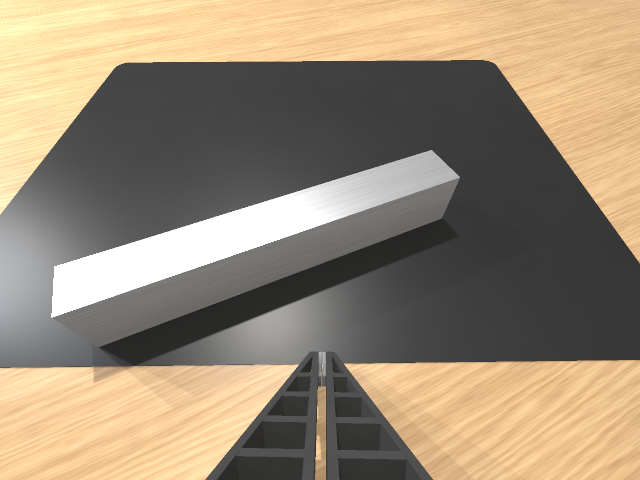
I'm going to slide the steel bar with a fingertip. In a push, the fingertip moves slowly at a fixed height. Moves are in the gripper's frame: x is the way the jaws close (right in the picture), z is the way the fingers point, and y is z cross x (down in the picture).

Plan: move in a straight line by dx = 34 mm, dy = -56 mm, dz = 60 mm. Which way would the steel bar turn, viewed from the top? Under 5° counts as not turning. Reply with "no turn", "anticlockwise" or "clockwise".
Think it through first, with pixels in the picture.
The push goes from (322, 356) to (383, 210).
In the picture, it goes mostly up.
The center of mass is at (282, 238). Projected to the push's height, it's at (284, 249).
The push's line passes right of the center of mass.
Pushing up, right of the center of mass, turns it counterclockwise.
Answer: anticlockwise
